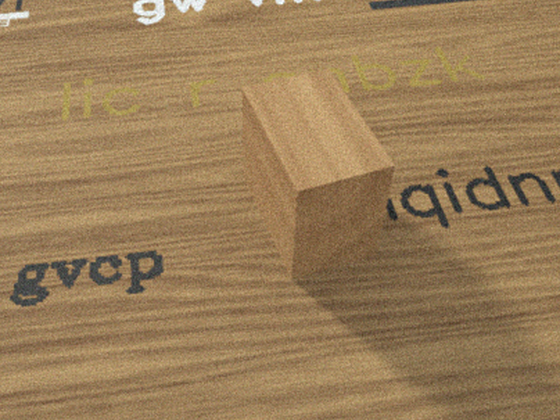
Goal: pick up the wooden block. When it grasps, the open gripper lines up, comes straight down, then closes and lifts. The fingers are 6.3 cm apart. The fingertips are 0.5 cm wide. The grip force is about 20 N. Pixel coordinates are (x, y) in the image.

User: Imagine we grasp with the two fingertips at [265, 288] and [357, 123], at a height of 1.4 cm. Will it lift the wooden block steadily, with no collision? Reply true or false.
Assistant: true
